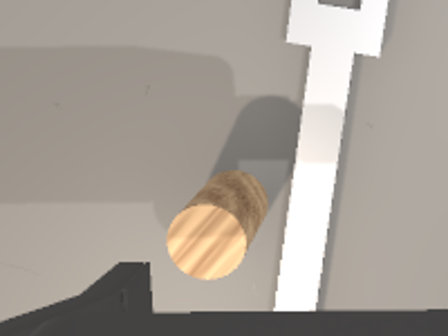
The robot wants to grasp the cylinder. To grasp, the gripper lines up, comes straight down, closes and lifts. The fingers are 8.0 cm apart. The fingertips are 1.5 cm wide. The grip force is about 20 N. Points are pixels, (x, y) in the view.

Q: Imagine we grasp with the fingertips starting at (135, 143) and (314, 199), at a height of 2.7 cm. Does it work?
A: No
